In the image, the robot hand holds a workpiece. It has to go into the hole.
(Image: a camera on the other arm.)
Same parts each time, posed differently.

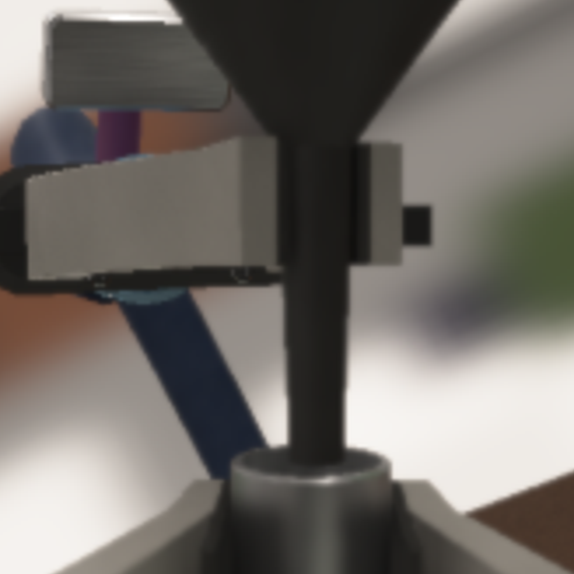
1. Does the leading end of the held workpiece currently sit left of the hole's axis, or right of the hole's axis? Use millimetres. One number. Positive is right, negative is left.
+0.8
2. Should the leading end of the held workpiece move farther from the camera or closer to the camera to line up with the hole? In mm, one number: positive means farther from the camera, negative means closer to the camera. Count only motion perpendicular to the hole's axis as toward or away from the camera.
+1.9
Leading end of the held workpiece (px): [317, 460]
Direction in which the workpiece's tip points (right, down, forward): [0.01, 0.96, 0.29]

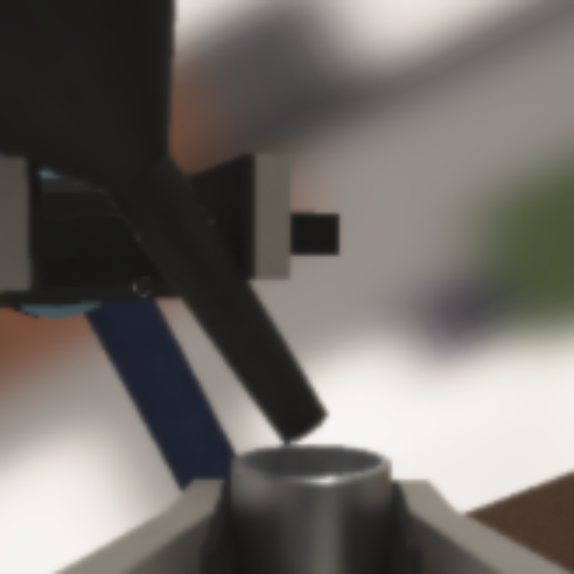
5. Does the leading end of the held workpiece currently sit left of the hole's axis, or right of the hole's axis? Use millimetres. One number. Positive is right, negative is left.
-1.0
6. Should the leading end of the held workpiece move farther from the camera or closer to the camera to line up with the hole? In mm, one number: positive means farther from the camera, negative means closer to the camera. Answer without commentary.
-2.6
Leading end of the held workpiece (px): [304, 426]
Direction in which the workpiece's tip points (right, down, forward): [0.51, 0.74, 0.44]
